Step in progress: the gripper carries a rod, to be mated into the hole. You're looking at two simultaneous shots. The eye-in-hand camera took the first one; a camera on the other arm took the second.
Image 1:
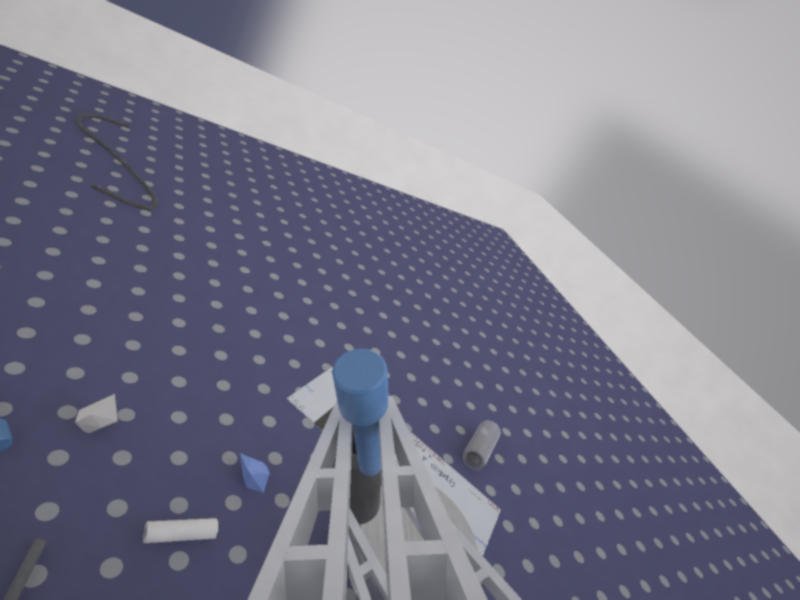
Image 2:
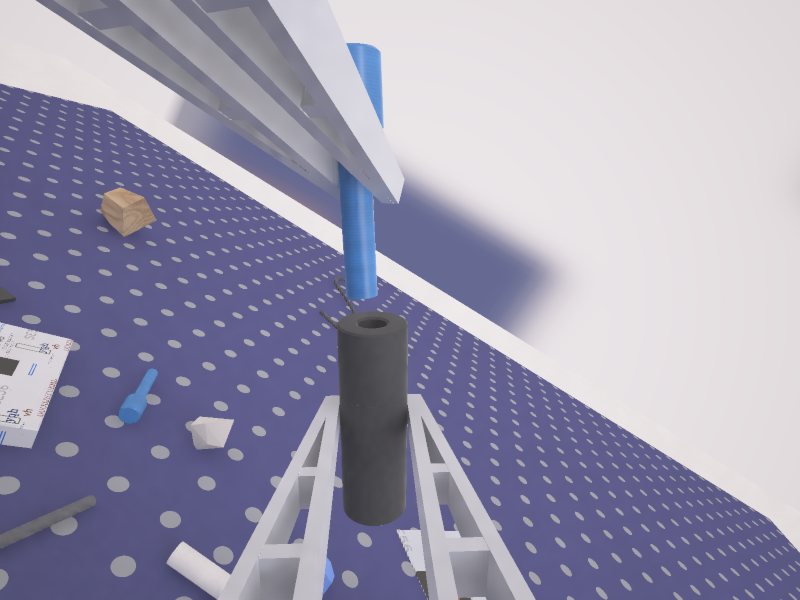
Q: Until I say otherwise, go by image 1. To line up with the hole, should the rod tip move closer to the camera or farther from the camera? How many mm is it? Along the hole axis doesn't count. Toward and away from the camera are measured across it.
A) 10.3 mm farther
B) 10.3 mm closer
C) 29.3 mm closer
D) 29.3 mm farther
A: A
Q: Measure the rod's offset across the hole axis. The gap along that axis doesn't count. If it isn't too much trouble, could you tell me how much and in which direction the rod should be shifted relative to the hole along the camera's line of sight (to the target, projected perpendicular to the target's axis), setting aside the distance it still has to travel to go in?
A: 10.3 mm away from the camera
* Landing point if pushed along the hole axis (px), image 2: (362, 342)
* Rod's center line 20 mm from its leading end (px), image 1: (365, 423)
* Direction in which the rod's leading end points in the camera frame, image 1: [0.01, 0.69, 0.72]
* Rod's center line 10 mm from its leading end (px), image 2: (358, 239)
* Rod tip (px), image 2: (361, 295)
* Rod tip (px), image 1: (370, 464)
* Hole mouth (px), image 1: (356, 442)
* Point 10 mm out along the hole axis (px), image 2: (372, 275)
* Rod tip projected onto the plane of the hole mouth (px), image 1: (370, 479)
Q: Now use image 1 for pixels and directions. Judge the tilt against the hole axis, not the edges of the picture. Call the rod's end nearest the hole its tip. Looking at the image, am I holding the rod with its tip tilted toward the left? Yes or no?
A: No
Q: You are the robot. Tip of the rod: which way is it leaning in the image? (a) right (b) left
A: a
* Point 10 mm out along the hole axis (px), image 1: (355, 424)
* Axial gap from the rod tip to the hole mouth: 9.1 mm
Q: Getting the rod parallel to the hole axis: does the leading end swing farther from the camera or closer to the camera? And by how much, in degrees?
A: 1.3° farther
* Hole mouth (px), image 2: (372, 322)
